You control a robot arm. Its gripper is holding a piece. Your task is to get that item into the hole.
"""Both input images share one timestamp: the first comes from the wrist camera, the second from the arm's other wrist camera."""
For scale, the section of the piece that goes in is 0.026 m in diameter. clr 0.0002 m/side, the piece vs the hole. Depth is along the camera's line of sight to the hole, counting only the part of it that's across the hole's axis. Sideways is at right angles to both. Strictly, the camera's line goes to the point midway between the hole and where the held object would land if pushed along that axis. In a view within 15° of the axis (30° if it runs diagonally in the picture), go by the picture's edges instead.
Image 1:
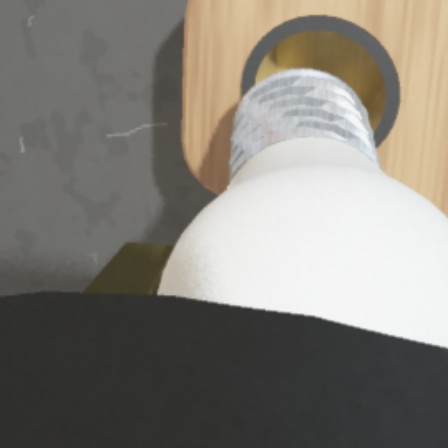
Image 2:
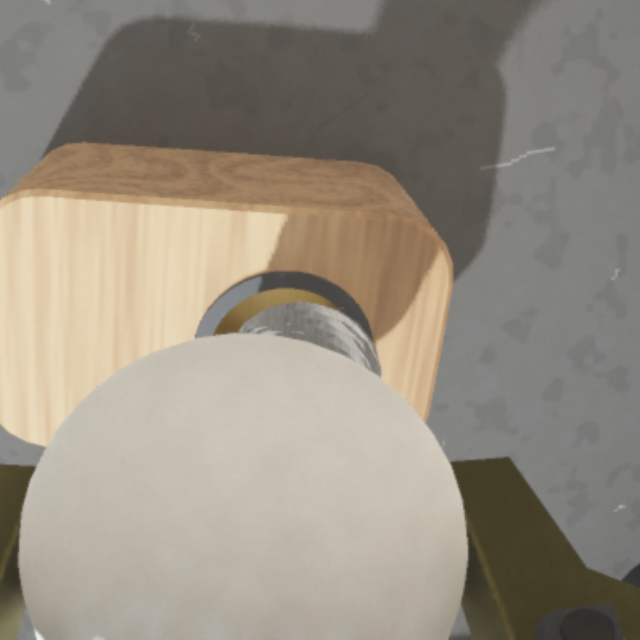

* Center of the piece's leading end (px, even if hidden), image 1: [300, 126]
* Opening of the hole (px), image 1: [319, 94]
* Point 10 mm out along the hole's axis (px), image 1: [313, 111]
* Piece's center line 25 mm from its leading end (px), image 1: [308, 203]
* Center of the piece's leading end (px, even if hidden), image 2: [302, 375]
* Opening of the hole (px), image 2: [283, 357]
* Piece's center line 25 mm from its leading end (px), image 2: [282, 436]
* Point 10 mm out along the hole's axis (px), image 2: [287, 385]
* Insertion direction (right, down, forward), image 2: [0.02, -0.25, 0.97]
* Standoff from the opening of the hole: 11.4 mm
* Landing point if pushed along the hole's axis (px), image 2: [297, 344]
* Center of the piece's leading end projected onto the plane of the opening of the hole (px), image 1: [308, 106]

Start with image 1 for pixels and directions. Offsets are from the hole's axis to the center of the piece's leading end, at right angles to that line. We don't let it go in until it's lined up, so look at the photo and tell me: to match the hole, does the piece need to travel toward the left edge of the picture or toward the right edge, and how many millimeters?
Toward the right edge, 1.4 mm

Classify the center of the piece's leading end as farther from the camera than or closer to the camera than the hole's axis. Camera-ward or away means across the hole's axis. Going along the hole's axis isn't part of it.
Farther

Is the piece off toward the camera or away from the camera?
away from the camera

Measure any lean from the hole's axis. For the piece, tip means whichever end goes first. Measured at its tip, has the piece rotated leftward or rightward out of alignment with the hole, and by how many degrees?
Leftward, 13°

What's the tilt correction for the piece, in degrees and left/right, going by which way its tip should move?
13° right

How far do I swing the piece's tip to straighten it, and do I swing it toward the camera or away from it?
4°, away from the camera

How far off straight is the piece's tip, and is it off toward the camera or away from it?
4°, toward the camera
